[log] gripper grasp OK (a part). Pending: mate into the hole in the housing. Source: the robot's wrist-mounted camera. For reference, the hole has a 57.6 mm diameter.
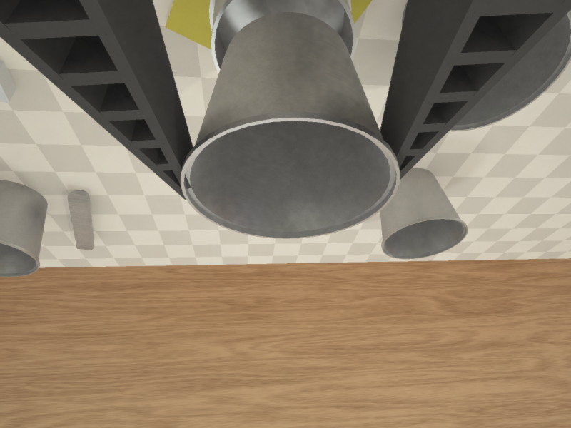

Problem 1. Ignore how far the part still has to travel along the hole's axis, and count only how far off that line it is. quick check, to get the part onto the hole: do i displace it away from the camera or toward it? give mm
toward the camera, 0.9 mm
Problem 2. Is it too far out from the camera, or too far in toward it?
Too far out from the camera, 0.9 mm.
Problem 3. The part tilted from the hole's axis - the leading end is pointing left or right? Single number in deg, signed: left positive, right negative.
-3
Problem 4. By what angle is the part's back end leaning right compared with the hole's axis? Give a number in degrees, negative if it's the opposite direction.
-3
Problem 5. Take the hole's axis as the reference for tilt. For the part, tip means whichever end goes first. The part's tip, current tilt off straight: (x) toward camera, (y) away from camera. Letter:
x
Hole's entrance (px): (284, 52)
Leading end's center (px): (286, 73)
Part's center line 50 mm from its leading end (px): (289, 175)
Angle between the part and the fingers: 94°
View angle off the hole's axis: 32°
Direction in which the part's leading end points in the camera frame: [-0.02, -0.88, 0.48]
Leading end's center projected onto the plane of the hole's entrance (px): (284, 54)
